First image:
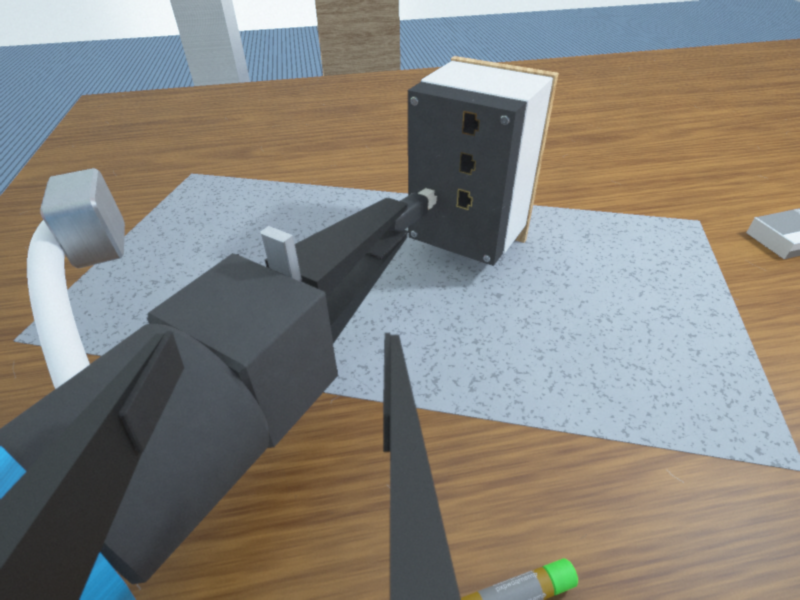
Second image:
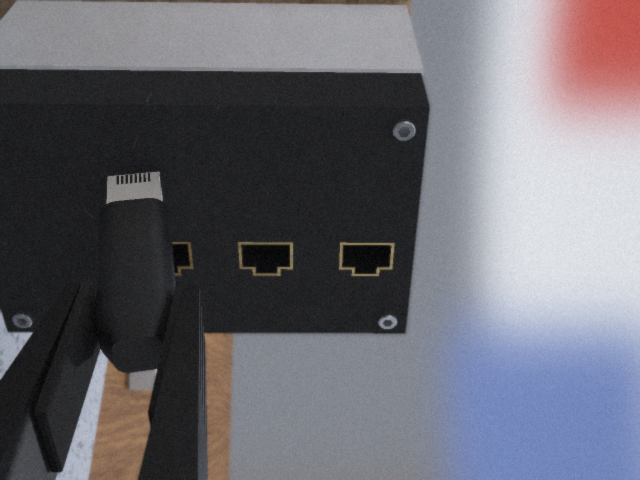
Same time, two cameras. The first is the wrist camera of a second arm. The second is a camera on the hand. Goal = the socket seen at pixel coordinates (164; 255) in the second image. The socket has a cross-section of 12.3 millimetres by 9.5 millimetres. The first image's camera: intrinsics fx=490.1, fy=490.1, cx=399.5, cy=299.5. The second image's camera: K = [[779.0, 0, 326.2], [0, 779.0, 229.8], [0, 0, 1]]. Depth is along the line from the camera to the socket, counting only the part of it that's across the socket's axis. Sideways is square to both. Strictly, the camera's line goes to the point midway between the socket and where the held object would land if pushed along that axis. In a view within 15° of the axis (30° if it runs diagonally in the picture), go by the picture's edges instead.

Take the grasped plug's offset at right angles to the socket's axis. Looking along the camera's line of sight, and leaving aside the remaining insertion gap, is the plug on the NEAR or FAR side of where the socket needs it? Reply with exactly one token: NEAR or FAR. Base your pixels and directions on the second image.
NEAR
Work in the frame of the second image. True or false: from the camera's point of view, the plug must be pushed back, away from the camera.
True
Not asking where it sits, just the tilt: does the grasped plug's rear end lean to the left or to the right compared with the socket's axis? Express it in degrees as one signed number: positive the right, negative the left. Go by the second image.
11
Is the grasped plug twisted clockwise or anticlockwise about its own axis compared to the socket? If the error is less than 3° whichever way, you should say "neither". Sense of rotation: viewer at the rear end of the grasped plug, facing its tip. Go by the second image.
neither
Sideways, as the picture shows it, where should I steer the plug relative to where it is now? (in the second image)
Further right
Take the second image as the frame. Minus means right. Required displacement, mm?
-11.3 mm
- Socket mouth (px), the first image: [463, 199]
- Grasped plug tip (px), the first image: [429, 197]
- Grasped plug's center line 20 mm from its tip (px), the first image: [415, 206]
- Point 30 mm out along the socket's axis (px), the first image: [442, 221]
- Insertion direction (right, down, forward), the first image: [0.52, -0.58, 0.62]
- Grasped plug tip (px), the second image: [135, 185]
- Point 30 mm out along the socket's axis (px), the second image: [144, 339]
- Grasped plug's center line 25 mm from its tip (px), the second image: [136, 252]
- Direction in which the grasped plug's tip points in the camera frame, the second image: [-0.20, -0.61, 0.77]
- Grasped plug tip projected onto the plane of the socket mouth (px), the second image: [137, 177]
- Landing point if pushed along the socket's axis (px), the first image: [431, 195]
